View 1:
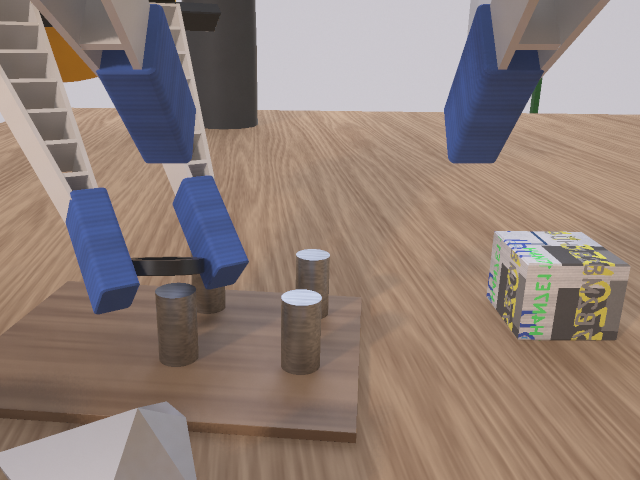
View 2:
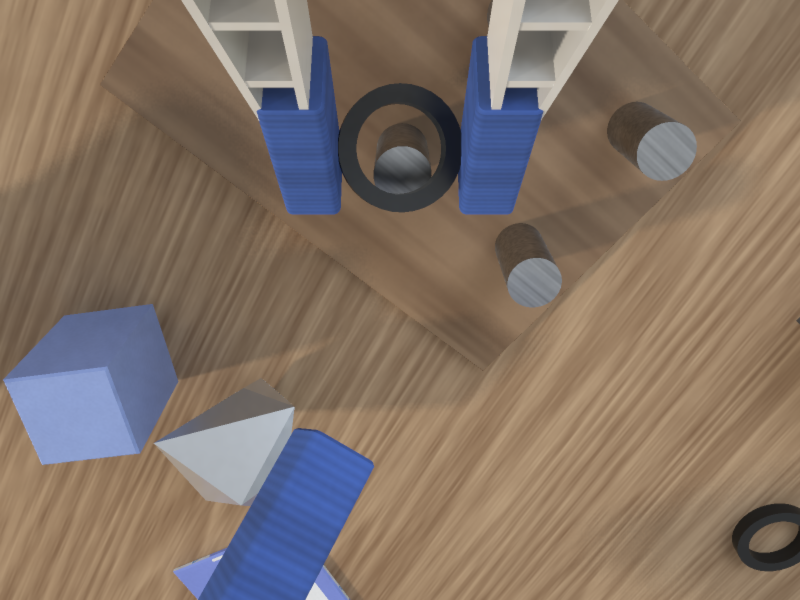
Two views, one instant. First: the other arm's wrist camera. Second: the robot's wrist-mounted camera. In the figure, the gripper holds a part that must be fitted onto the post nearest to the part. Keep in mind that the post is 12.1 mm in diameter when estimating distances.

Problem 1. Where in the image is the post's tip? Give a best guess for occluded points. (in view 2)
(402, 175)

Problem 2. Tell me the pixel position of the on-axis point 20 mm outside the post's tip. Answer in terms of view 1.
(172, 226)

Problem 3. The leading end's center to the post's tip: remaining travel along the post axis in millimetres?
4 mm

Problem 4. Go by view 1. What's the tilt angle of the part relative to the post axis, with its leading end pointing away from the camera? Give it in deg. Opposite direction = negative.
-17.0

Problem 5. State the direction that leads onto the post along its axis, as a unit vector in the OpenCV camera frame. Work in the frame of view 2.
[0.00, -0.43, 0.90]

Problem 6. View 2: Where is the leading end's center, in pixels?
(398, 149)

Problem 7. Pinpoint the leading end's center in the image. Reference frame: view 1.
(164, 273)

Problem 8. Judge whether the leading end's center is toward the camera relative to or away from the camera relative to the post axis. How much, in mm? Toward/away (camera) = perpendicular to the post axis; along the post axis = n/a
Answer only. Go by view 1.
away, 6 mm

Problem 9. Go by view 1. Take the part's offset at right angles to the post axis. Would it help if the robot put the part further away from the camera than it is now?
No

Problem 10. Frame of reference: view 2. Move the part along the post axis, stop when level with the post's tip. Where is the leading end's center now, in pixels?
(398, 145)

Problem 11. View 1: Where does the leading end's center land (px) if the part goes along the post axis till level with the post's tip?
(164, 284)

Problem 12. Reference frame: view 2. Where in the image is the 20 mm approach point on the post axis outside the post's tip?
(402, 205)

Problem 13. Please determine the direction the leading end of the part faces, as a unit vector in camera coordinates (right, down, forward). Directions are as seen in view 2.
[-0.15, -0.19, 0.97]

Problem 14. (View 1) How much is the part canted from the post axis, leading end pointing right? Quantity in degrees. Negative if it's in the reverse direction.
-2.8

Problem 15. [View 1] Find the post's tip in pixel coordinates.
(175, 290)
